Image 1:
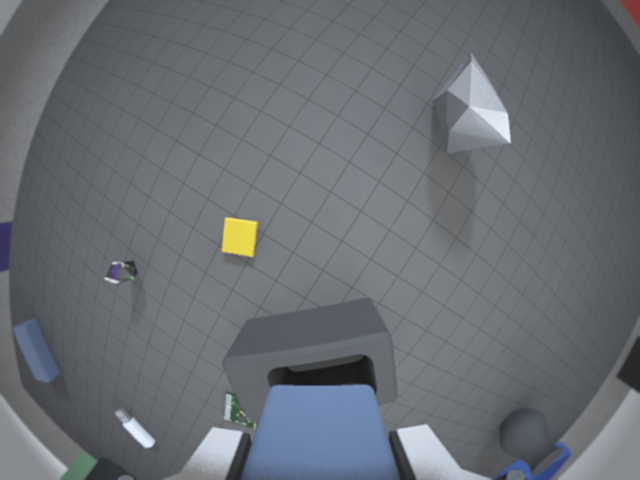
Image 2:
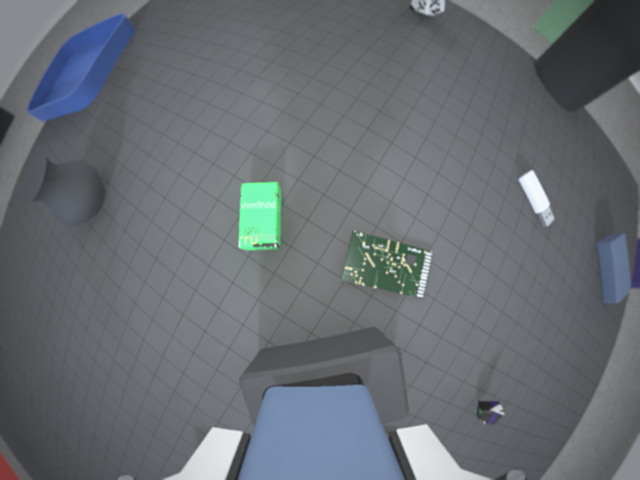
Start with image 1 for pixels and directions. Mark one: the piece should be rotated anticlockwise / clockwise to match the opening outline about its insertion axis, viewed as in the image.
anticlockwise

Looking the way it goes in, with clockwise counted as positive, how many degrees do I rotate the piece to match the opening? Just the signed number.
-11

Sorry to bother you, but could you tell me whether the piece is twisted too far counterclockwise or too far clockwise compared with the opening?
Clockwise

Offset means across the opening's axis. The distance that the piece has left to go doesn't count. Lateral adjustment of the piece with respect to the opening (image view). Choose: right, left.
Right

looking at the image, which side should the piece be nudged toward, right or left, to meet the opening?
right

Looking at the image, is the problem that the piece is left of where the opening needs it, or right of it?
It's left of it.

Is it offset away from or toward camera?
Away

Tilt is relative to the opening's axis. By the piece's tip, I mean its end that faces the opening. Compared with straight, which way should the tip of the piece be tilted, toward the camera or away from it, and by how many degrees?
Toward the camera, 5°
